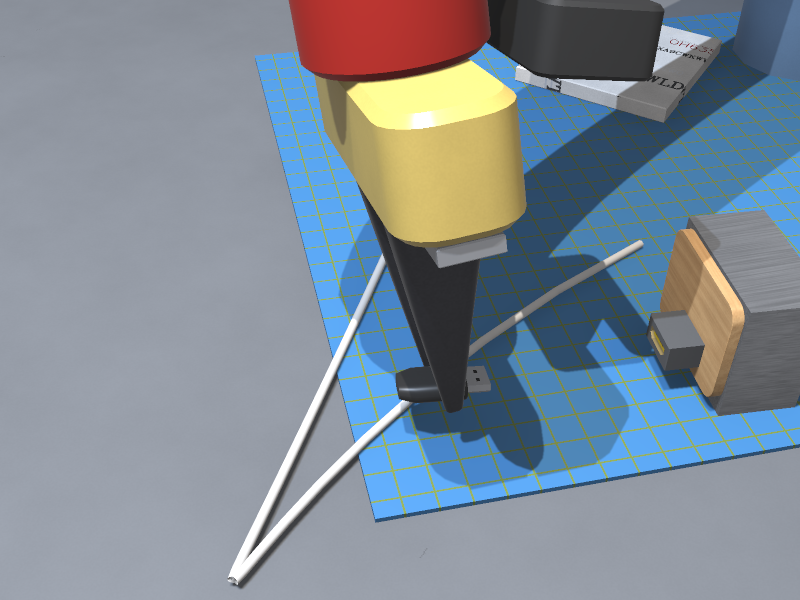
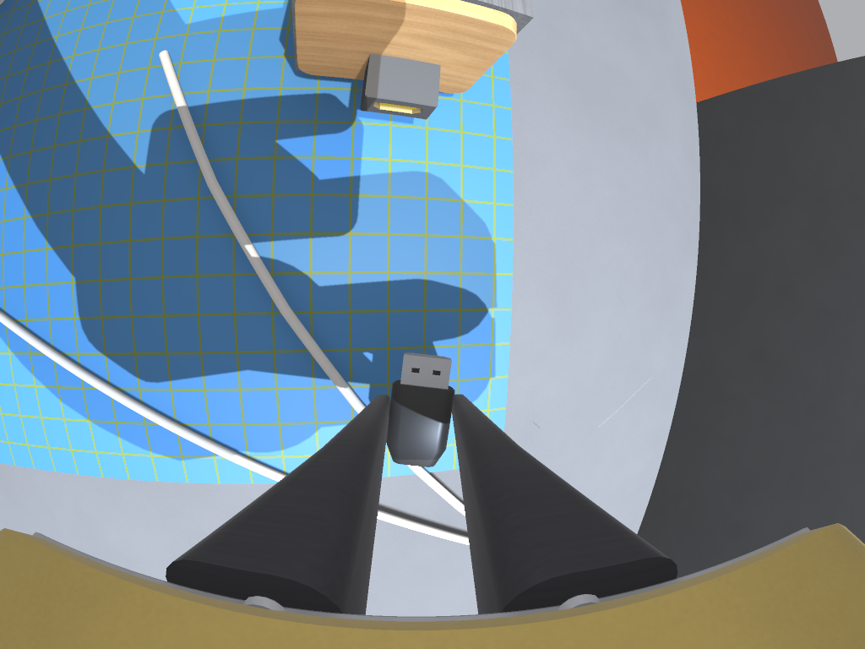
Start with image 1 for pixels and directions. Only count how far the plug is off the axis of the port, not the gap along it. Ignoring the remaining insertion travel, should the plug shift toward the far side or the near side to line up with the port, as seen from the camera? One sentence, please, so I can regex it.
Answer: It should shift toward the far side.

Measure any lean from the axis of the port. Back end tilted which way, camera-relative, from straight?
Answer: Away from the camera.

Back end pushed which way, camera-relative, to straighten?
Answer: Toward the camera.

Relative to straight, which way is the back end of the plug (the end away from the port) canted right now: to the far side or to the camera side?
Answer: Far side

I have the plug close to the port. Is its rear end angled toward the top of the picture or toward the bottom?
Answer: Top

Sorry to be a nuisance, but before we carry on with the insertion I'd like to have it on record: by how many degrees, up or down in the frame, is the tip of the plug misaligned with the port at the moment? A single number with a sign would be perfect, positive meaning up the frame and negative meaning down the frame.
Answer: -2°

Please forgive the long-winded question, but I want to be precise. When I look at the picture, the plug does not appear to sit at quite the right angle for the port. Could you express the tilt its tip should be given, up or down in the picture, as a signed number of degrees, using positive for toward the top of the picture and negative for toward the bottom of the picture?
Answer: +2°

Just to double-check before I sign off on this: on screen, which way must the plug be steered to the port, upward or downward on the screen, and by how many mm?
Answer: Upward, 7.7 mm
